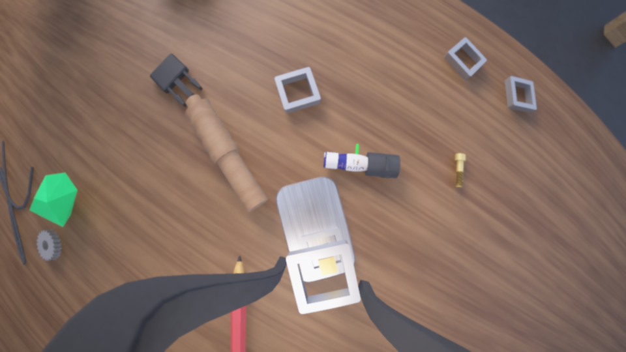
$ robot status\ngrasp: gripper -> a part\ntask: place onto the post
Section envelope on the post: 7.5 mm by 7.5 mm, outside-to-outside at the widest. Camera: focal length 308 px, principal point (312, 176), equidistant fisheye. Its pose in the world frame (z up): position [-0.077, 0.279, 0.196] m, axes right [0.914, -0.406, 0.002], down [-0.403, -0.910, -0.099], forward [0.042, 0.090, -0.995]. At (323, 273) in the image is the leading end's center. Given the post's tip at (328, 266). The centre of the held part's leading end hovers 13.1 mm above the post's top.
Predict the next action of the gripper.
Tilt the part's tail end 4 degrees up in the image, pivoting on its leading end. Then push it straight on.
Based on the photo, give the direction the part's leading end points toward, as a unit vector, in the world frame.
[0.05, 0.06, -1.00]
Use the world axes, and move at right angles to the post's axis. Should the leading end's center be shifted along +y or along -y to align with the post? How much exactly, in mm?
-y, 0.8 mm
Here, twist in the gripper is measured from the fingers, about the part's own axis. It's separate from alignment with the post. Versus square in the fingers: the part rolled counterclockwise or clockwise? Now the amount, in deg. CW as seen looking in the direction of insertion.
counterclockwise, 30 degrees
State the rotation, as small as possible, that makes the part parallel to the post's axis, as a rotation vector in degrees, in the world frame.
[-3, 3, 0]
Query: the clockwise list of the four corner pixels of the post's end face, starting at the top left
(317, 260), (334, 256), (338, 272), (322, 276)
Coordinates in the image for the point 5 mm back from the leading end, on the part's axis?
(323, 277)
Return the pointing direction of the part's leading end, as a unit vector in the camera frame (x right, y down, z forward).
[0.02, 0.03, 1.00]
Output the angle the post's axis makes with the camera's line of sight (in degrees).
12 degrees
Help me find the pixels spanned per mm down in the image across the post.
2.1
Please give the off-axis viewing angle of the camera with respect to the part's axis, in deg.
17 degrees
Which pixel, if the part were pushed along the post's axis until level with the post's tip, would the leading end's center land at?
(322, 267)
